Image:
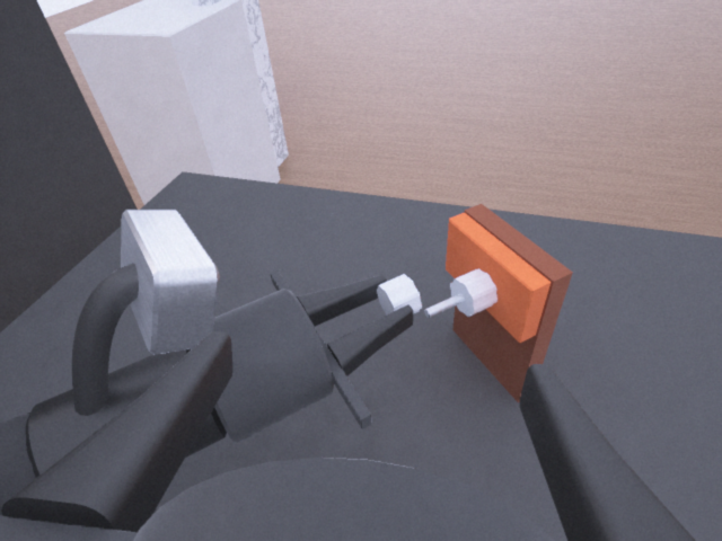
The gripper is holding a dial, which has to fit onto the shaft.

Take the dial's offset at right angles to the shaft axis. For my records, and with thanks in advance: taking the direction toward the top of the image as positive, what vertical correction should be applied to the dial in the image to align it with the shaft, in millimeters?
-15.4 mm
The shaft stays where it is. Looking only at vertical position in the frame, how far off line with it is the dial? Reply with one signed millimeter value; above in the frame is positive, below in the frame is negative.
+15.4 mm
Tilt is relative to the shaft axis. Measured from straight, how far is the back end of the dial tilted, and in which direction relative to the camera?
3°, away from the camera
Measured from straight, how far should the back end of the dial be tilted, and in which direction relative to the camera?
3°, toward the camera
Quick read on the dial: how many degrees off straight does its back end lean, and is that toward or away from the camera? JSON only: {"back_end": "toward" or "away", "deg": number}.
{"back_end": "away", "deg": 3}
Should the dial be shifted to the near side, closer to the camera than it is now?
Yes
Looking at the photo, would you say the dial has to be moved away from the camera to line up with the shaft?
No
